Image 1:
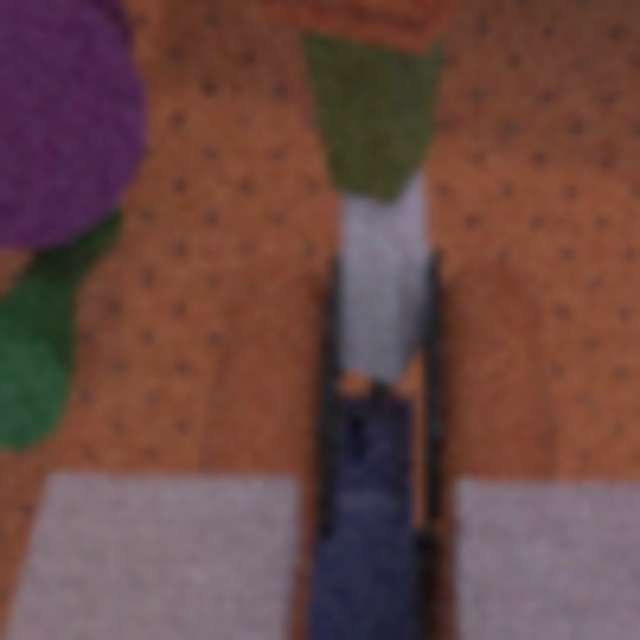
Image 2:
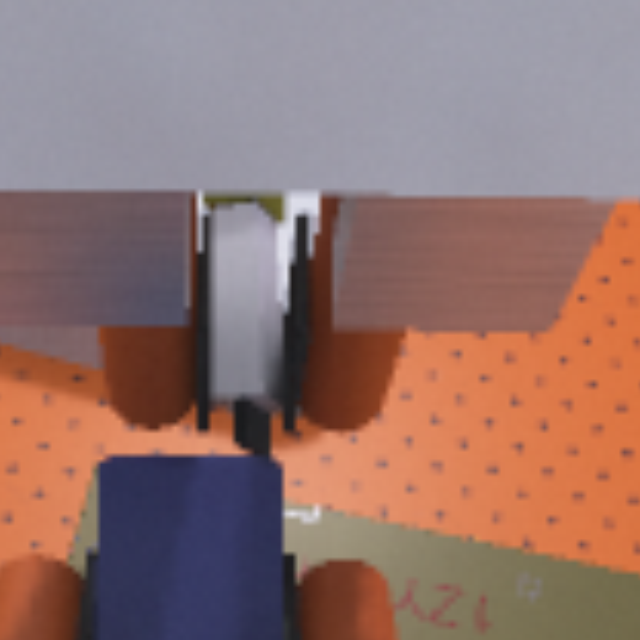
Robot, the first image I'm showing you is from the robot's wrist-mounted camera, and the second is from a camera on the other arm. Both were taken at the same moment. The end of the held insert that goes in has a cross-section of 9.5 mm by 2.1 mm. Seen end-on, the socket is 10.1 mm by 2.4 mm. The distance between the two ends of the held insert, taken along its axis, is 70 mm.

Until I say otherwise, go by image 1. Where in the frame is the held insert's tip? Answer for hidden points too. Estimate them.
(389, 383)

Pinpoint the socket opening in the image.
(354, 438)

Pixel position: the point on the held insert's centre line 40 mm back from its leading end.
(380, 100)

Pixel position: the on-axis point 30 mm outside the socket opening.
(354, 226)

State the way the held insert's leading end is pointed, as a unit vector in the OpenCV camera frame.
[0.00, 0.76, 0.65]

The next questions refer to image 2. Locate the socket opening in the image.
(220, 478)

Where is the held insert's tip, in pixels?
(251, 449)

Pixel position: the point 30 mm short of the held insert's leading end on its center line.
(244, 223)

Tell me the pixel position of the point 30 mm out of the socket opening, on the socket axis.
(222, 252)

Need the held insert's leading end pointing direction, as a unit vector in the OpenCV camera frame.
[0.02, 0.99, -0.16]

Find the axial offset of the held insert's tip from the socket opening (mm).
5.1 mm

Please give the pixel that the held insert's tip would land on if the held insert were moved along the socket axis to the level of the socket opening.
(251, 488)

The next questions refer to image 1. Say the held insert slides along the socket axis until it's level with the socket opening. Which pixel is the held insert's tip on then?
(388, 416)

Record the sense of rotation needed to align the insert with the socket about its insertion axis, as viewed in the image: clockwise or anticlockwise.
anticlockwise

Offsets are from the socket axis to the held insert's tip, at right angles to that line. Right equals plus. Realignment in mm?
-4.0 mm

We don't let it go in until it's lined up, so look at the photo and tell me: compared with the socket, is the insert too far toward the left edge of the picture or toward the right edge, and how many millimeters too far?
Toward the right edge, 4.0 mm

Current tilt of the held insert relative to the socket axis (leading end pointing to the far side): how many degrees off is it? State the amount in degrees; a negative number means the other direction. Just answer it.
+5

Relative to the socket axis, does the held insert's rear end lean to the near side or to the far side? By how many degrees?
near side, 5°

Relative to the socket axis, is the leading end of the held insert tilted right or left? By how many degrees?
right, 2°

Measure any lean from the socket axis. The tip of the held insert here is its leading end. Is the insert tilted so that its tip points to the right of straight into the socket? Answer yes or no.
yes

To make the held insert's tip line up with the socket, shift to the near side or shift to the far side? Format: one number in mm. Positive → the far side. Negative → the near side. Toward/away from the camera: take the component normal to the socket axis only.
-4.1

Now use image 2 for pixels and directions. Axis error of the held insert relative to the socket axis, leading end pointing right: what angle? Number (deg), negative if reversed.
+2

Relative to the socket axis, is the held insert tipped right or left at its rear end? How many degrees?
left, 2°
